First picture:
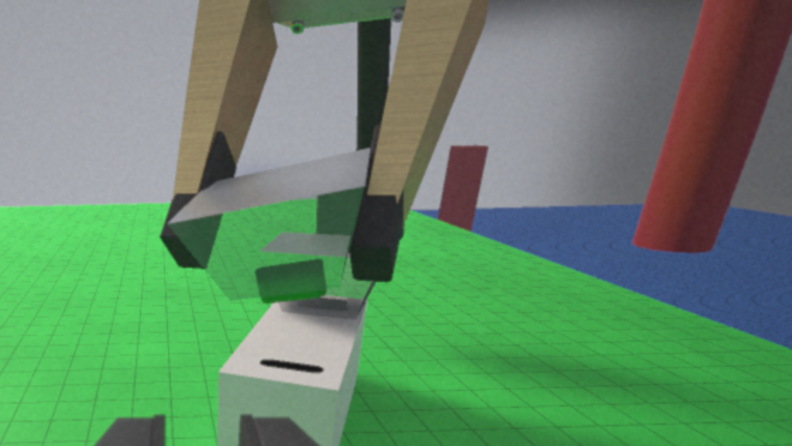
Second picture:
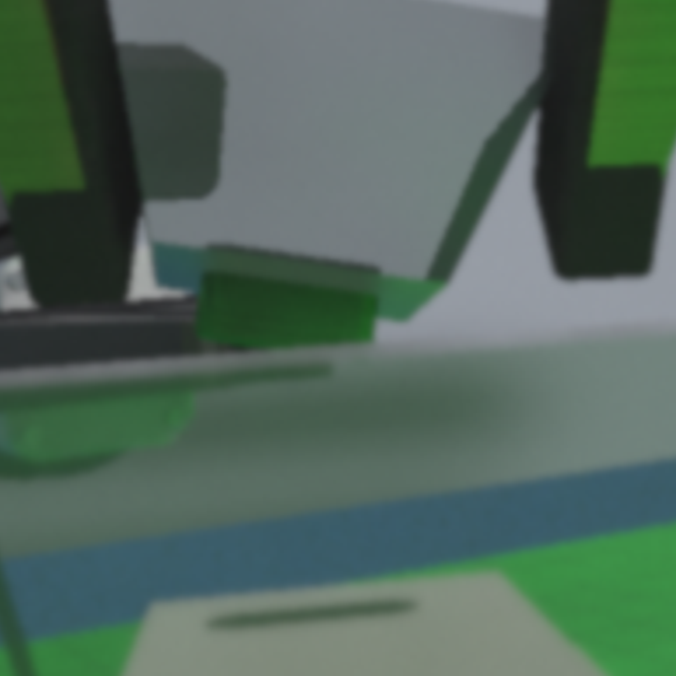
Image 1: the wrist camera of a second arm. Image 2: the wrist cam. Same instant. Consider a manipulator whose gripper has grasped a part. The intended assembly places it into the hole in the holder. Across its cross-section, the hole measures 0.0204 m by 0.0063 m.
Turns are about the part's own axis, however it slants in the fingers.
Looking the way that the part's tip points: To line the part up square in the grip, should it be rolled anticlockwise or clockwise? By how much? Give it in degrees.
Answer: clockwise, 8 deg
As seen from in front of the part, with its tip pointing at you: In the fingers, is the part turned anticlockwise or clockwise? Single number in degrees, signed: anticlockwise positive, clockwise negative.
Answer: -8
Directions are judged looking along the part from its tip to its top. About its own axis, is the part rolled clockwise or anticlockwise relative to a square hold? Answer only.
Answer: clockwise
